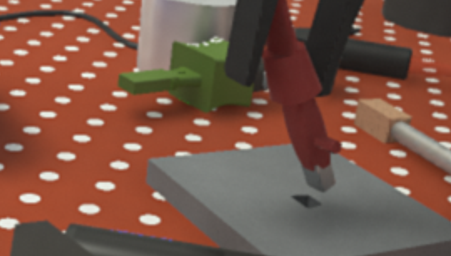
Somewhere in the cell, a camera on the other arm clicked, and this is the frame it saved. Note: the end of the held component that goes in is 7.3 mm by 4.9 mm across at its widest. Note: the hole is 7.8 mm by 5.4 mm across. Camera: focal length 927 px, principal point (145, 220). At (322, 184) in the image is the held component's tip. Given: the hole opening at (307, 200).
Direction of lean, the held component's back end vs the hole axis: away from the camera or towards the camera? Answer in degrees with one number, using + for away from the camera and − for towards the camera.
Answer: -10
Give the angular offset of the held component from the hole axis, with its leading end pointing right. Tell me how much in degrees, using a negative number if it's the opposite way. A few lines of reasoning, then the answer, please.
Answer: Leading end at (322, 184)
30 mm back along its center line: (290, 75)
If it were straight, that would be at (344, 66)
The difference has a component of 51.2 px left
At about 4.36 px/mm, that's 51.2 / 4.36 = 11.7 mm
Its back end leans asin(11.7 / 30) = 23° that way, so its leading end points right
So: 23
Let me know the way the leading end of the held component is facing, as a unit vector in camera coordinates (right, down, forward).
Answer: [0.34, 0.82, 0.47]
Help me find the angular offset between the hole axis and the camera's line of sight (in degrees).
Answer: 67
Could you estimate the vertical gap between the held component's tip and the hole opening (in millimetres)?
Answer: 5.5
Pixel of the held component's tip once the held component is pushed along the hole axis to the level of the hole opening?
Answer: (318, 204)
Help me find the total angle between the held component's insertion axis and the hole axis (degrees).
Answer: 25
